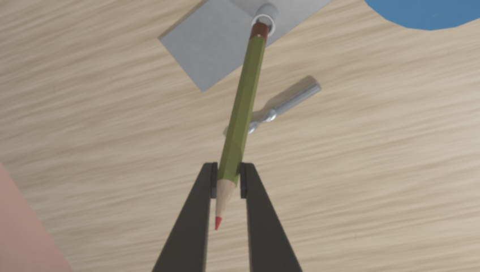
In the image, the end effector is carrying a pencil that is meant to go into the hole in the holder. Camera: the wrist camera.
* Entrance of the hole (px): (262, 26)
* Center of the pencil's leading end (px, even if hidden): (260, 27)
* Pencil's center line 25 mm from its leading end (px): (252, 63)
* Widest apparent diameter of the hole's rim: 18 px
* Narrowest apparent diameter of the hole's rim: 17 px
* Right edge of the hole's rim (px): (271, 26)
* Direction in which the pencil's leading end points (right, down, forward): [0.17, -0.81, 0.57]
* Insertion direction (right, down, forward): [0.15, -0.46, 0.88]
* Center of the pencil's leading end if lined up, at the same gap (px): (260, 32)
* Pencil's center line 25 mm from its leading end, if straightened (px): (254, 40)
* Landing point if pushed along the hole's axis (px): (263, 21)

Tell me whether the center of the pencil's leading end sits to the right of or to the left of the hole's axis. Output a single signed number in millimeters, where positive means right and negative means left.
0.1

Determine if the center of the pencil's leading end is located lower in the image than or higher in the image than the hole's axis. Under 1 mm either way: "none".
Higher

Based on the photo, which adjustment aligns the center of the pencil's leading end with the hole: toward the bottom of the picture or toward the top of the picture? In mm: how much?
2.3 mm down

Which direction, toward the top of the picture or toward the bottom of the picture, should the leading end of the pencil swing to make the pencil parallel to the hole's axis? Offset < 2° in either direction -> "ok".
Down

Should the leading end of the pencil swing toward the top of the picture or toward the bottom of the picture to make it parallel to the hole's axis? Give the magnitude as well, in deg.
27° down

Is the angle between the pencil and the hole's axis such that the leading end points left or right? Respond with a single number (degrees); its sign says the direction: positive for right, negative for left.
2

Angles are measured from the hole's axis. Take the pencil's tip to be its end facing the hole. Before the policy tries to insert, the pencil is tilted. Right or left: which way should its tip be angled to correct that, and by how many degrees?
Left, 2 degrees

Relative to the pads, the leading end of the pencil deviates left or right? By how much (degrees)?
10° right
